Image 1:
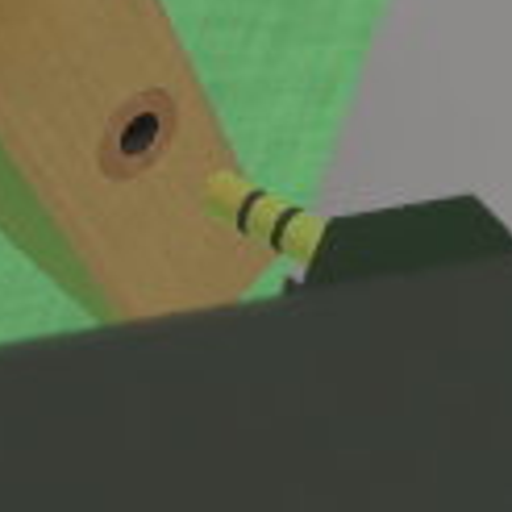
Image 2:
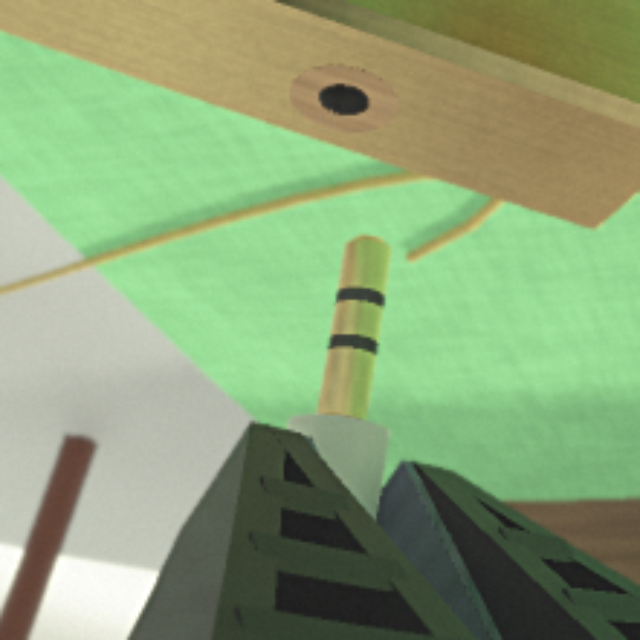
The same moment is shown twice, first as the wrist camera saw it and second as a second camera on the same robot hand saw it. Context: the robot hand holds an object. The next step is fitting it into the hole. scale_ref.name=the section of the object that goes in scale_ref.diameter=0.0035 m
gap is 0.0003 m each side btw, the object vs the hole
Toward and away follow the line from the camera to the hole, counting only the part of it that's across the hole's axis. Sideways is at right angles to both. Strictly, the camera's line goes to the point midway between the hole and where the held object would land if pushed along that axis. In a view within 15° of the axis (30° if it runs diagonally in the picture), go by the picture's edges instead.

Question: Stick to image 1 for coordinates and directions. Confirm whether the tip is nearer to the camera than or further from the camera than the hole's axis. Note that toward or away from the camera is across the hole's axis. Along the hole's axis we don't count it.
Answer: Nearer
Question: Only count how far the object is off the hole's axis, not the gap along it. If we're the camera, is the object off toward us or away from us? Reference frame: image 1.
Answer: toward us
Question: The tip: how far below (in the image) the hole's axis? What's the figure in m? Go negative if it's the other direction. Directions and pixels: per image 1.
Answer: -0.0001
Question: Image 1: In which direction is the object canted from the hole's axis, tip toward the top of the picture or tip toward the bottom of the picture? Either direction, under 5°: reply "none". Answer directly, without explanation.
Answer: Down
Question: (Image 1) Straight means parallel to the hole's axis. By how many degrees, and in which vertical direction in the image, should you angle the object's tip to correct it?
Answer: 7° up
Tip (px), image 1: (213, 190)
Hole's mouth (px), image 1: (138, 134)
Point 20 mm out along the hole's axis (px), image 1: (303, 258)
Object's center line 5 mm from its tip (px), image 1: (260, 214)
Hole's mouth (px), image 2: (344, 99)
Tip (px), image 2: (368, 241)
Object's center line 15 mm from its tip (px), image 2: (336, 441)
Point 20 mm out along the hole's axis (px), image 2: (296, 327)
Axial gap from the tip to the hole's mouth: 0.0122 m
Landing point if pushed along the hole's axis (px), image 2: (391, 108)
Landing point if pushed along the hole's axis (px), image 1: (116, 116)
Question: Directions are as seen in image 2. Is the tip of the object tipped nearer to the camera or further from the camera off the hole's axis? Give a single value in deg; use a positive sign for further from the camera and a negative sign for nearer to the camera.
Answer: -7
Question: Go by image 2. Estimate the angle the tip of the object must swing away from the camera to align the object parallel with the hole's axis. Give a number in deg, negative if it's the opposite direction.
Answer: 7
